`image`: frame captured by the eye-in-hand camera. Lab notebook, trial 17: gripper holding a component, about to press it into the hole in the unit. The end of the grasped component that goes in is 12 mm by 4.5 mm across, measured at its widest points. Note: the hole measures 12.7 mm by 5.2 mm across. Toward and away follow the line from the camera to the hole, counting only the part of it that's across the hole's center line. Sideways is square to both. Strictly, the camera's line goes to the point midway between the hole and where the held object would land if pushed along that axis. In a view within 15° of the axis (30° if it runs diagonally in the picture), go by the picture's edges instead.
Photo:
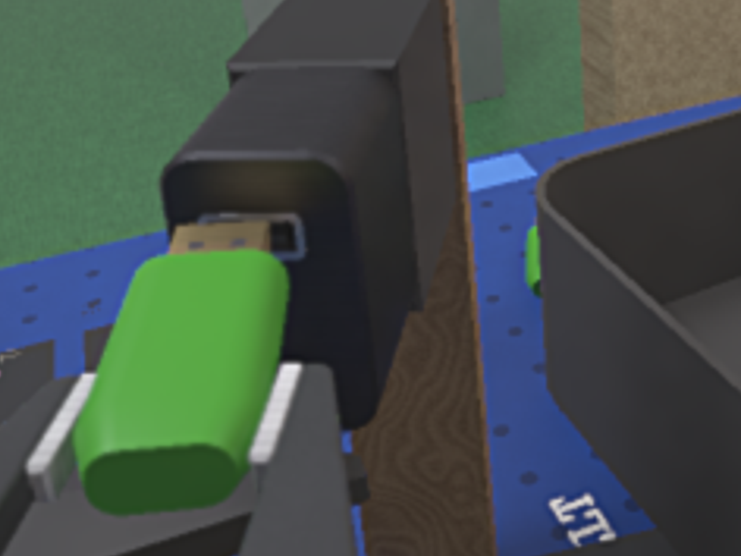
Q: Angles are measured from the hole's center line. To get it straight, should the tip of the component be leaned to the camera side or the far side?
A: Lean it 6.9° to the camera side.
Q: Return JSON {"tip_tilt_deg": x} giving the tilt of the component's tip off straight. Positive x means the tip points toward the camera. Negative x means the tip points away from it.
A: {"tip_tilt_deg": -6.9}
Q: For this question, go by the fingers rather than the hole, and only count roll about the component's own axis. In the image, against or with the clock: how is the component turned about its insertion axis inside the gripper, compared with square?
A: with the clock
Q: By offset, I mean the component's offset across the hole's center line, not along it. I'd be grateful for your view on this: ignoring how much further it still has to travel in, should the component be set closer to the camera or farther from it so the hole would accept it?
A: farther
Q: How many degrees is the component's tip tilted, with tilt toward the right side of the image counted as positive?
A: -9.7°
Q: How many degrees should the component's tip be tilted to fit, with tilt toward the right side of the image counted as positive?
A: 9.7°
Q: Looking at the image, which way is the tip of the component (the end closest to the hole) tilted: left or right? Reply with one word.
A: left
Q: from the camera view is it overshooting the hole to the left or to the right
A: to the left
